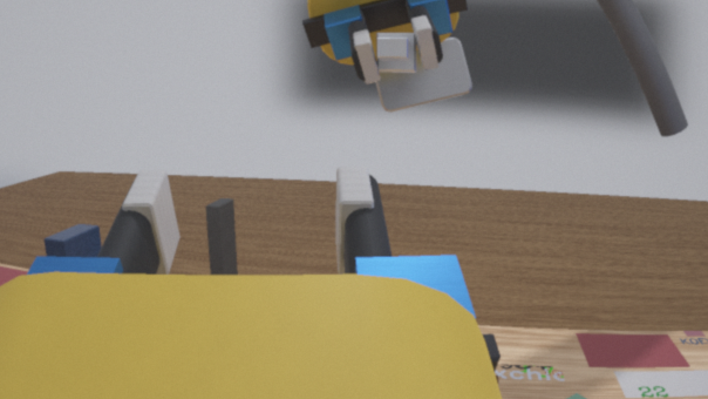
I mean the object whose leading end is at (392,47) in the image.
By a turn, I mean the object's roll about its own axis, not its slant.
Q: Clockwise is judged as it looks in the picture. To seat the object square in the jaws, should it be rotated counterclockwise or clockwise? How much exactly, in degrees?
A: 15° counterclockwise
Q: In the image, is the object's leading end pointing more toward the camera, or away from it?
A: toward
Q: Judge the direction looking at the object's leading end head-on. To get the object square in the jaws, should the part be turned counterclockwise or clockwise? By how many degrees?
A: 15° counterclockwise
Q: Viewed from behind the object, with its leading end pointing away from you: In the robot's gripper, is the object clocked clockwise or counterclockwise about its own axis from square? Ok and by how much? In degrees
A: 15° counterclockwise
